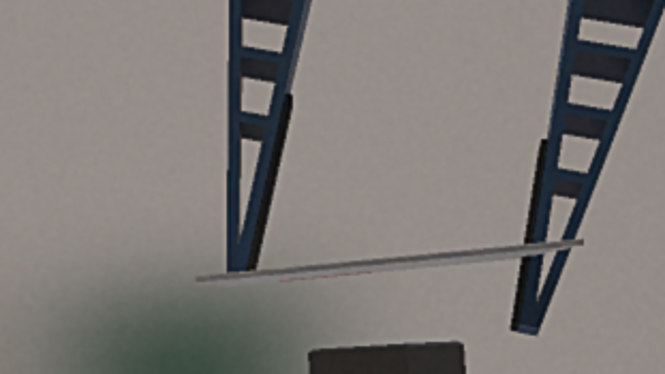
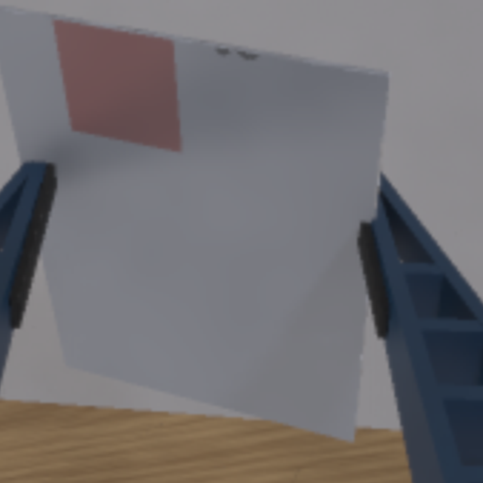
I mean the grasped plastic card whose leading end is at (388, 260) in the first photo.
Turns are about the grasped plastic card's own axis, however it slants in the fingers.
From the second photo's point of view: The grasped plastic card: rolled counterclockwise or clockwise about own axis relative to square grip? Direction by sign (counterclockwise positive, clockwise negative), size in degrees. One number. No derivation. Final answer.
-16
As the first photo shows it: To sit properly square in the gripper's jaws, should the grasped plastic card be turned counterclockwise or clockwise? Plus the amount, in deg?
Clockwise, 16 deg
